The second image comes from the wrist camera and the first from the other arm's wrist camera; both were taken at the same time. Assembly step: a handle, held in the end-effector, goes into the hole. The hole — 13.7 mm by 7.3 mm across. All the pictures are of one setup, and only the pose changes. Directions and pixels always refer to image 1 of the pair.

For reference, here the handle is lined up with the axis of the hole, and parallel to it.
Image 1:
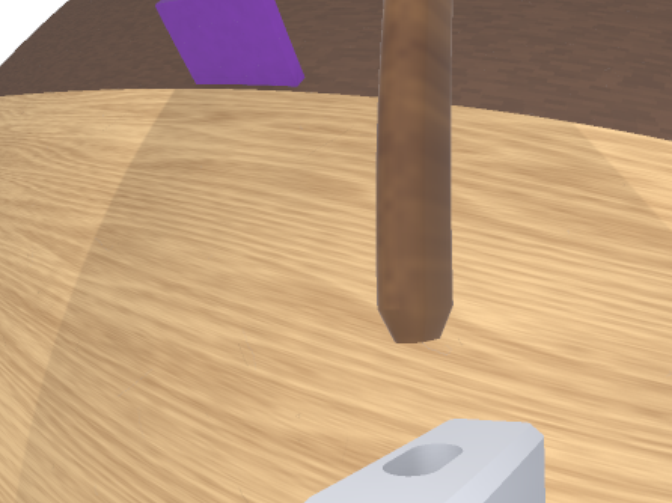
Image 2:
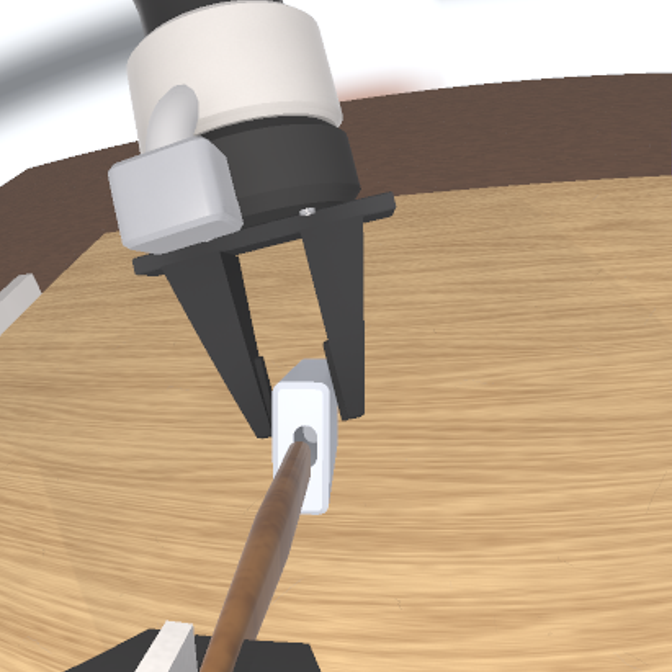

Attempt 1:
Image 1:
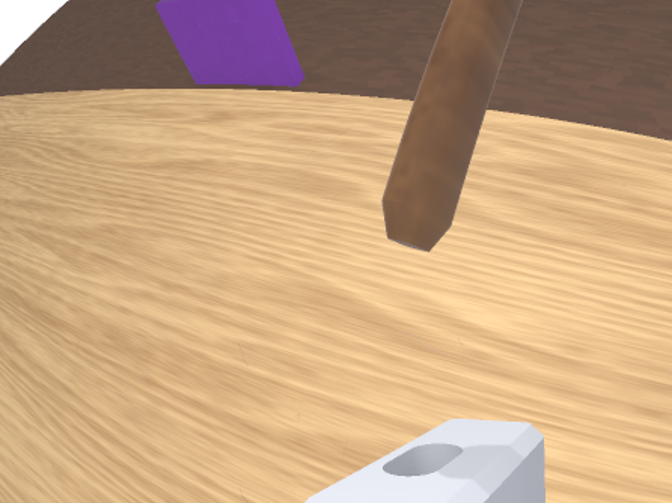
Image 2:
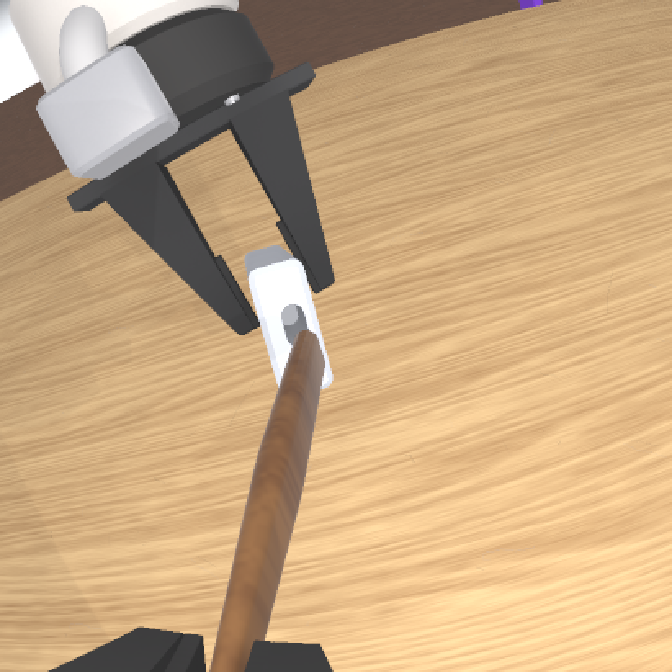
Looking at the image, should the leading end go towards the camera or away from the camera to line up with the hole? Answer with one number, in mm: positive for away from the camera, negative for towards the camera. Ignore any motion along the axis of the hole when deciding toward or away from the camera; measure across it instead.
-1.4
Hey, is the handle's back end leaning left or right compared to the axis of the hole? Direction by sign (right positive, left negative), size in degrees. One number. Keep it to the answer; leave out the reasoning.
+17
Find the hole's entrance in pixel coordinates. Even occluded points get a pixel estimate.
[424, 458]
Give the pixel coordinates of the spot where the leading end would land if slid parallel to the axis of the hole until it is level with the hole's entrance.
[417, 455]

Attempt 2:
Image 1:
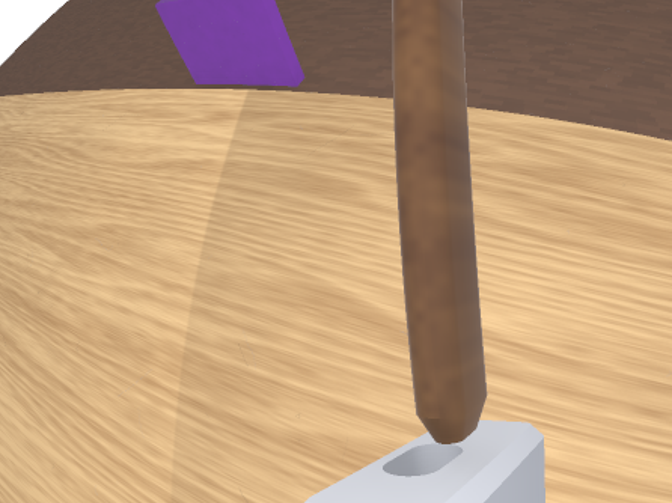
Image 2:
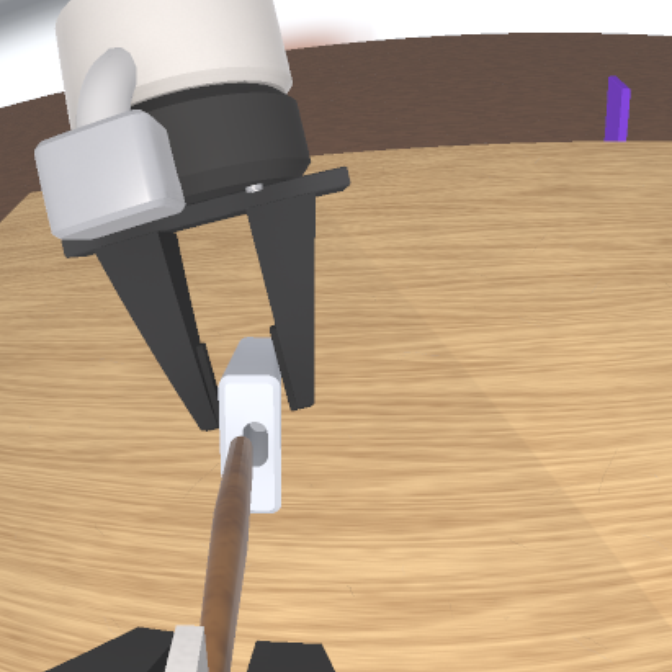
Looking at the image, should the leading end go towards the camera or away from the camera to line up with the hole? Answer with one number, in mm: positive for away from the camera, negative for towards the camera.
-0.1
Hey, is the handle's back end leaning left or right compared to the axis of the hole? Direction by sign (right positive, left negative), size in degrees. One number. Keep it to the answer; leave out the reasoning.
-3
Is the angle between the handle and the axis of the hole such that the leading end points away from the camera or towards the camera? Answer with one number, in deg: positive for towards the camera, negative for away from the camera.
-3
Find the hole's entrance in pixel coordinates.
[424, 458]
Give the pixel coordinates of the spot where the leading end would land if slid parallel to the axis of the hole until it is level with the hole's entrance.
[457, 456]
